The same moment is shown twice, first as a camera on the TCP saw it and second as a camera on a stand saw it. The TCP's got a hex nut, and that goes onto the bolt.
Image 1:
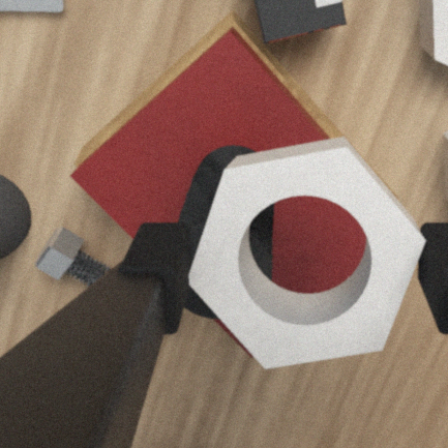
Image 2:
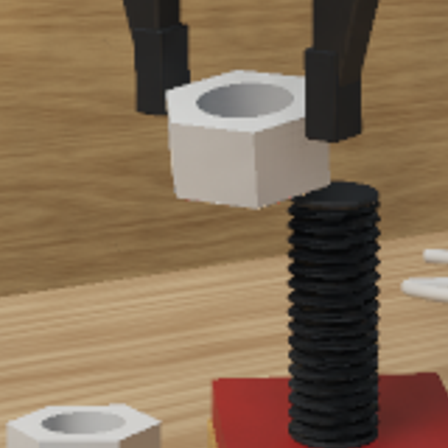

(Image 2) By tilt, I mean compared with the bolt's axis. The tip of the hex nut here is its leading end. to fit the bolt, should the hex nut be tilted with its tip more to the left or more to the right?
left
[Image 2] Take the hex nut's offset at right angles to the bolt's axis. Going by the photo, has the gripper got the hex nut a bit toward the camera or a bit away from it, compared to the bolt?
A bit away from the camera, 3.1 mm.
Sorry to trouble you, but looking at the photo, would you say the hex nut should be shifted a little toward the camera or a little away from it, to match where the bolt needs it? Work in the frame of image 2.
toward
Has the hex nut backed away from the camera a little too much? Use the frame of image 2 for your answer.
Yes
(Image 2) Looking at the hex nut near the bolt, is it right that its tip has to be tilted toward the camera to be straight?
Yes
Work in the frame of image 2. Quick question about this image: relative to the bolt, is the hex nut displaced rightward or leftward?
It's displaced leftward.
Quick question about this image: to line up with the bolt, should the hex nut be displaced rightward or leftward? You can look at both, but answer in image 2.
It should be displaced rightward.
